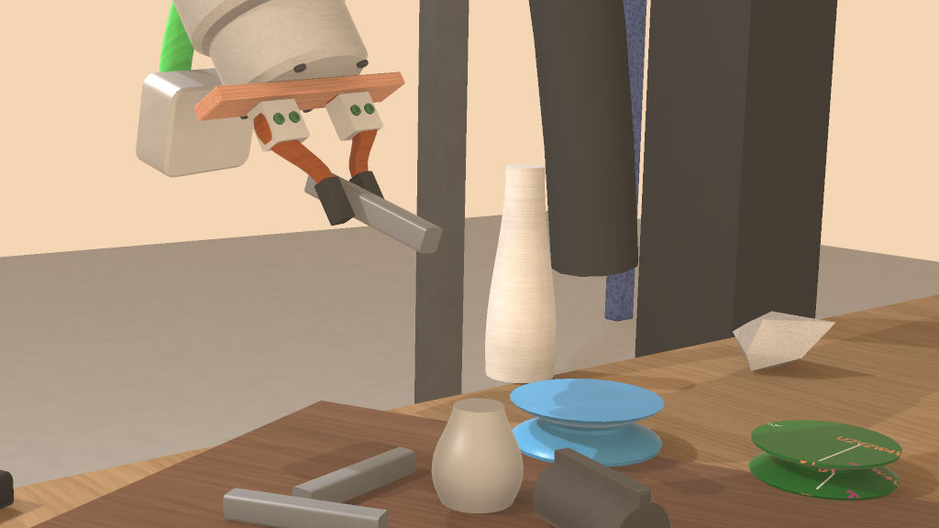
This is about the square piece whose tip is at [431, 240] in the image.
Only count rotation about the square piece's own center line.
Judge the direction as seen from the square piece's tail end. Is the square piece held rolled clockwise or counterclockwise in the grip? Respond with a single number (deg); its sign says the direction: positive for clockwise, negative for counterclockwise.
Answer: -8
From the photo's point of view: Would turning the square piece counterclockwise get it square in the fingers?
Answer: Yes
